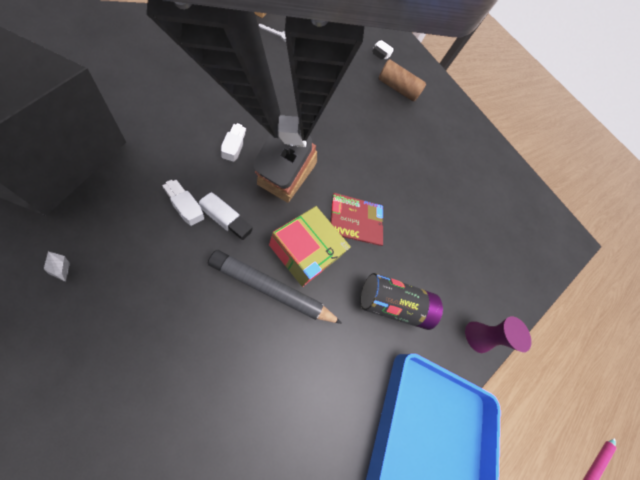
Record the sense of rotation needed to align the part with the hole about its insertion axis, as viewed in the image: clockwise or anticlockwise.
clockwise

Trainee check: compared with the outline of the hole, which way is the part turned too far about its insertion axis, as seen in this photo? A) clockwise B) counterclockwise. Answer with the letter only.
B

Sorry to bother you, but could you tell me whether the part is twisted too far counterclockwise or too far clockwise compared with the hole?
Counterclockwise

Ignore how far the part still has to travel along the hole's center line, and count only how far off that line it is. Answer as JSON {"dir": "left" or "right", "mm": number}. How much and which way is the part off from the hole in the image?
{"dir": "right", "mm": 10.1}

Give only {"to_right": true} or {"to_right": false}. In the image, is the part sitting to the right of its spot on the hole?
{"to_right": true}

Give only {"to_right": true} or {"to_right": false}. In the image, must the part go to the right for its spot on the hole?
{"to_right": false}

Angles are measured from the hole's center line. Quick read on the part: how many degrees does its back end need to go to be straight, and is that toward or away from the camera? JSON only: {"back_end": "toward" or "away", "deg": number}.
{"back_end": "away", "deg": 3}

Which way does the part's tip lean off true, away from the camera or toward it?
Away

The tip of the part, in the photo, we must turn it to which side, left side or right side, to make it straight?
left

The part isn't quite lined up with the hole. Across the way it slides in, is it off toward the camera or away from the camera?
away
